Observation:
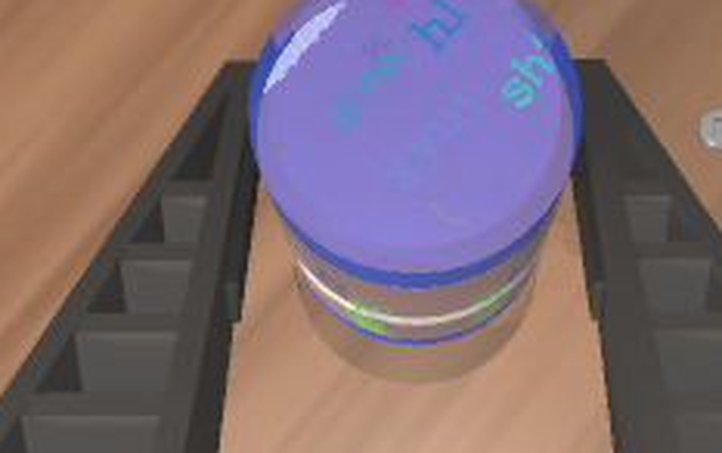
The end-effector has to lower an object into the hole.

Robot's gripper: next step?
It's lined up and straight, so guide it straight in.
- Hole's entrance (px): (416, 262)
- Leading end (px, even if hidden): (415, 219)
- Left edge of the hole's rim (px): (295, 262)
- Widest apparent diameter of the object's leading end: 221 px
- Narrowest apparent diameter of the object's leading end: 216 px
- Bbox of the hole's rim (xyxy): [295, 145, 537, 384]
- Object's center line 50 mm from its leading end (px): (414, 102)
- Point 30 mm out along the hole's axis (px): (416, 215)
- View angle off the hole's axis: 11°
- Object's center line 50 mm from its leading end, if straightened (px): (415, 102)
